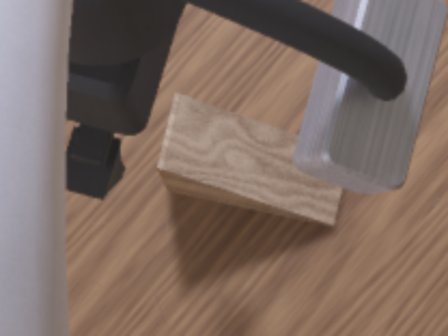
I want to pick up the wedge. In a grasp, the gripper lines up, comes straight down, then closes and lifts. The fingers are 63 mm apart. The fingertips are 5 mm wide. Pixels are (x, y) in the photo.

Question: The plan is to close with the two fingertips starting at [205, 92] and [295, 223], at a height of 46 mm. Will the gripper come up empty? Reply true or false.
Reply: true
